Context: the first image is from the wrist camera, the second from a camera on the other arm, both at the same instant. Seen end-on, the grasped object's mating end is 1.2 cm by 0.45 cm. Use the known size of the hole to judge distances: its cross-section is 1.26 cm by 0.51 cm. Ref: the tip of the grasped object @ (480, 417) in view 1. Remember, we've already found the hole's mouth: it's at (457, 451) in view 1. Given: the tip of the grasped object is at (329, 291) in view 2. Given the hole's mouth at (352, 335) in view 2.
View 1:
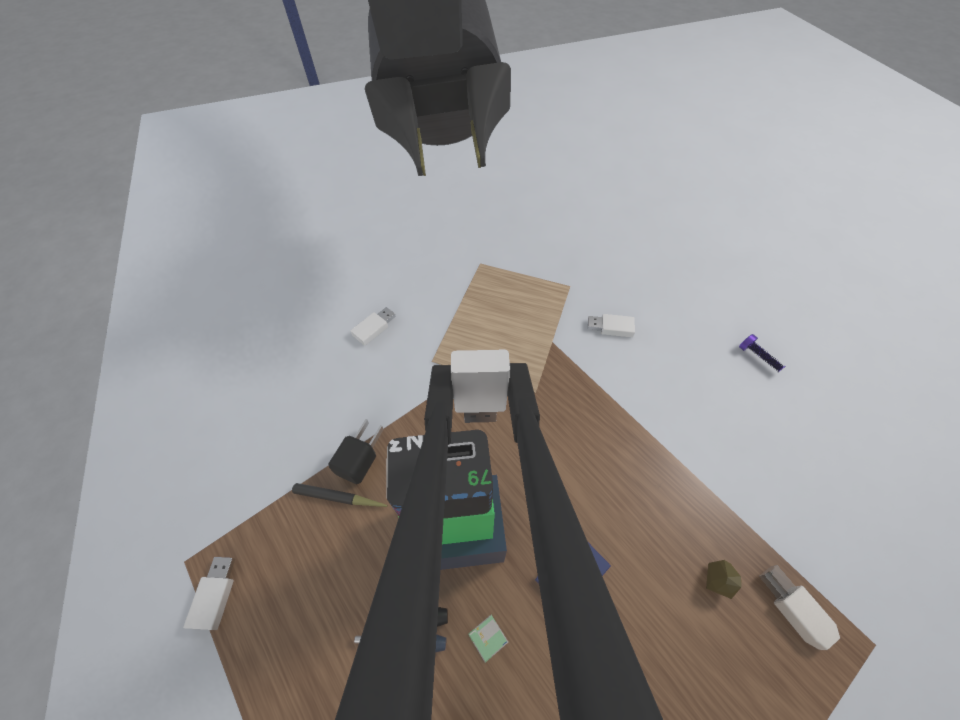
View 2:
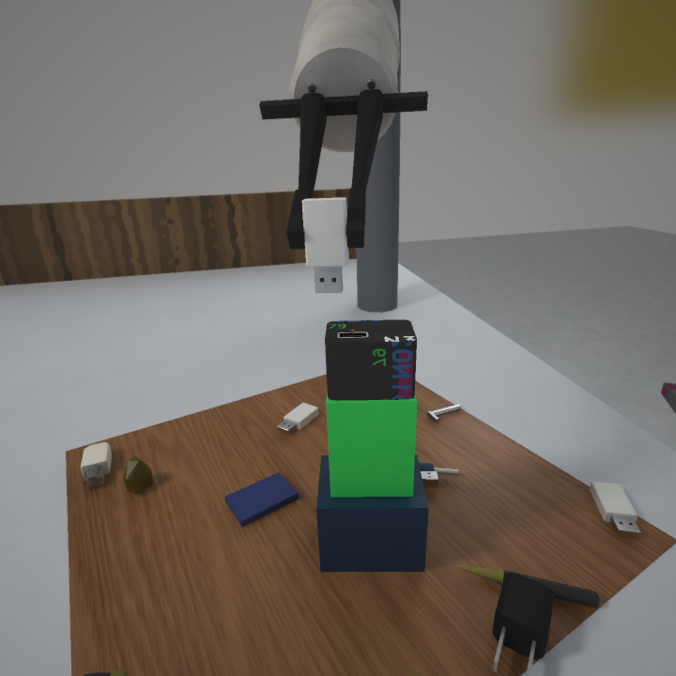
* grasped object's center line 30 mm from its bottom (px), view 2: (325, 222)
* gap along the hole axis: 23 mm
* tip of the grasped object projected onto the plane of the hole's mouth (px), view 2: (331, 338)
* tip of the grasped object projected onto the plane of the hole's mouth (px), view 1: (480, 440)
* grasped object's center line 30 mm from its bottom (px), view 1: (480, 376)

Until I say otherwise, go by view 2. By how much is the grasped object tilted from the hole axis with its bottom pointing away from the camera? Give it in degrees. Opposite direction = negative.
+1
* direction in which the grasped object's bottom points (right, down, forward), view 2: [0.04, 0.92, 0.39]

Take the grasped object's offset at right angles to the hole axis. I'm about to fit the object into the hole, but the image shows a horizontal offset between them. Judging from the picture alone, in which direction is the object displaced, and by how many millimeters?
Left, 10 mm.

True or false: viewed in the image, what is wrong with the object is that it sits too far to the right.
False
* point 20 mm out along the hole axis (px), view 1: (454, 432)
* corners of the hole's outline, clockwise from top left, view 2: (339, 333), (366, 332), (366, 336), (339, 337)

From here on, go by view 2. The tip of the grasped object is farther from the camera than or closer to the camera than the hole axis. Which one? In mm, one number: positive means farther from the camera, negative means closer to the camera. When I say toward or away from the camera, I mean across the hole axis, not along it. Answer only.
-4

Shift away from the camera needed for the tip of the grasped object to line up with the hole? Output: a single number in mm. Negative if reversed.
+4
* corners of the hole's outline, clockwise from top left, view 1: (442, 447), (472, 444), (473, 455), (443, 458)
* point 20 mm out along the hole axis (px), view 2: (352, 294)
